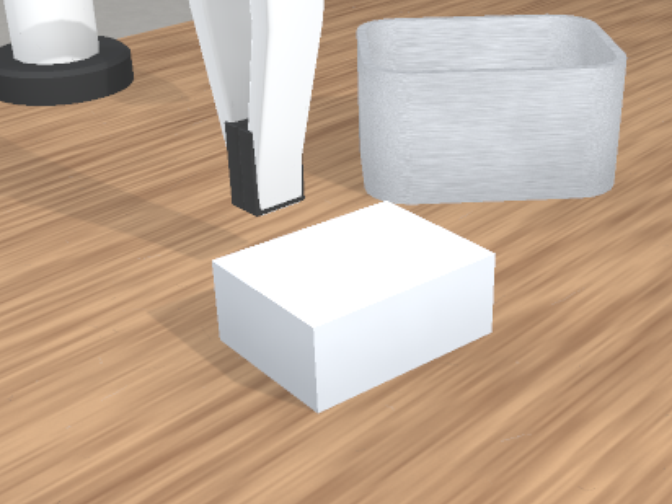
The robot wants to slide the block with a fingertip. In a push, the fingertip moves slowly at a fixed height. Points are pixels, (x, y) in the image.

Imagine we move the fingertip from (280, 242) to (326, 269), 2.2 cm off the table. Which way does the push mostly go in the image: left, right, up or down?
right

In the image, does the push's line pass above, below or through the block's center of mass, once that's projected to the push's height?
Through it

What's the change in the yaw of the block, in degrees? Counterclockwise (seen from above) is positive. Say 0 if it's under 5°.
0
